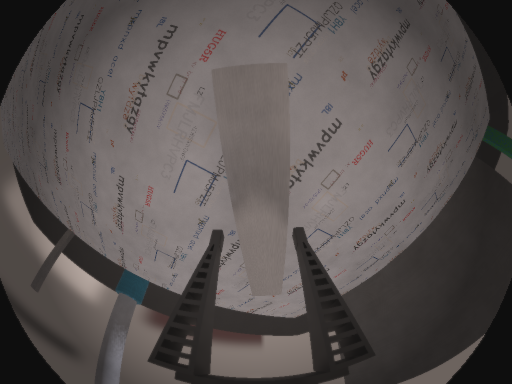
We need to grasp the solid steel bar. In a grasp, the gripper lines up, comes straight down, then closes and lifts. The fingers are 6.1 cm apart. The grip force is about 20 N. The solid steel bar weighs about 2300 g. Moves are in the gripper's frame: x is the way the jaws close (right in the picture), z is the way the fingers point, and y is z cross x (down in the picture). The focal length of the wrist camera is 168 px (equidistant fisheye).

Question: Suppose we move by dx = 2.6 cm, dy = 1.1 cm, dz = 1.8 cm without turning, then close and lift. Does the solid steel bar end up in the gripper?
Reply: No.
